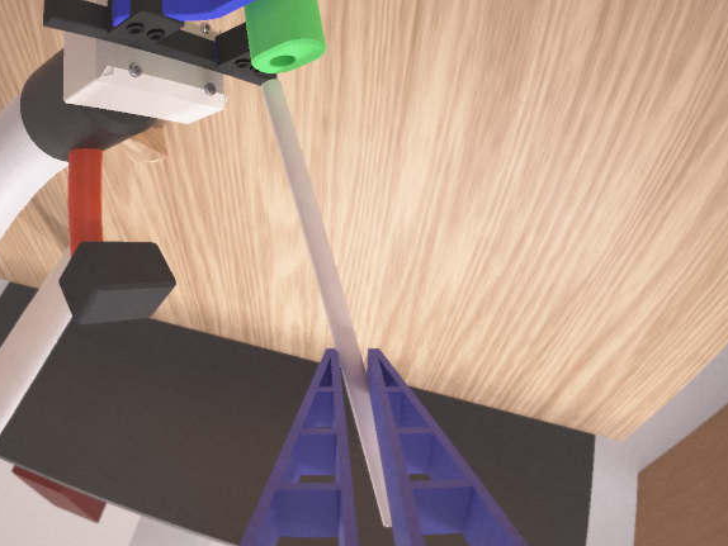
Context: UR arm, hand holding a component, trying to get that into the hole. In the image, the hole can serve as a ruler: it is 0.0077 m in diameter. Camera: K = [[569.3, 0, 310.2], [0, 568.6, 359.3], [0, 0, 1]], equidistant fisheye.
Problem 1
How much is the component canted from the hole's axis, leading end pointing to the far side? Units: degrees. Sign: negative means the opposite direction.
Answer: 8
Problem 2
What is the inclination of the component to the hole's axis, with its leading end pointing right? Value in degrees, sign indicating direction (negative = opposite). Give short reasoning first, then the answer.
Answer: Leading end at [270, 84]
50 mm back along its center line: [314, 231]
If it were straight, that would be at [293, 240]
The difference has a component of 21.3 px right
At about 3.48 px/mm, that's 21.3 / 3.48 = 6.1 mm
Its tail end leans asin(6.1 / 50) = 7° that way, so its leading end points left
Answer: -7
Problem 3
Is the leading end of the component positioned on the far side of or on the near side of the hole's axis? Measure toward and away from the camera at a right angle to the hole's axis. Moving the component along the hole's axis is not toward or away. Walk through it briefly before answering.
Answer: Leading end at [270, 84], hole at [282, 61]
Gap along the axis ≈ 1.0 mm
Pushed straight in, it lands at [270, 82]
Its miss has a component of 18.5 px to the far side
Scale that way ≈ 1.35 px/mm
Offset = 18.5 / 1.35 = 13.7 mm
Answer: far side
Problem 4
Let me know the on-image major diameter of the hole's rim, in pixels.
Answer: 27 px
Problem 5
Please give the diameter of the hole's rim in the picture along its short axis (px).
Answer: 11 px
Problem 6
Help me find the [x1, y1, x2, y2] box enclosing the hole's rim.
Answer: [269, 55, 295, 67]
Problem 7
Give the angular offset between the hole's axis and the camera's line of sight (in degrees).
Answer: 64°
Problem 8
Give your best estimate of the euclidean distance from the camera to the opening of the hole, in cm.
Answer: 17.0 cm
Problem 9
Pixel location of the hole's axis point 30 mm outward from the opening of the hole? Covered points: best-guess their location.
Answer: [297, 157]
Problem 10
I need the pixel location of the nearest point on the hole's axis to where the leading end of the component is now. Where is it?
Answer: [282, 64]
